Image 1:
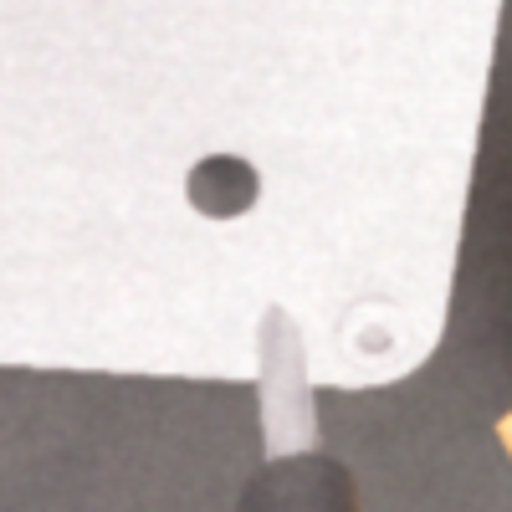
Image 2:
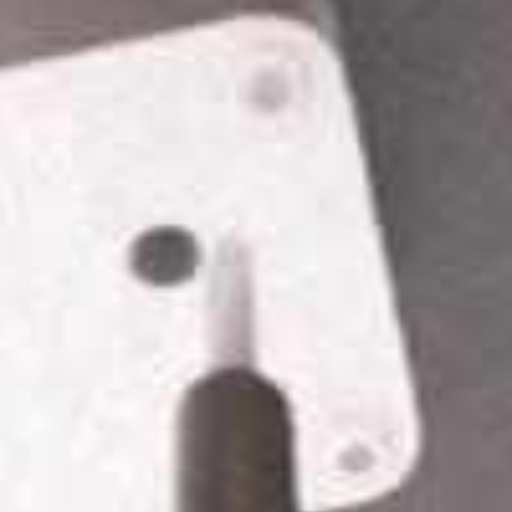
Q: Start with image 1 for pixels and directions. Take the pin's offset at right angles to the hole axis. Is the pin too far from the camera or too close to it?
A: Too far from the camera, by 7 mm.
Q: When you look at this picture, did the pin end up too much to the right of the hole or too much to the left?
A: right
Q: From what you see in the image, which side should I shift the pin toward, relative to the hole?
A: The left
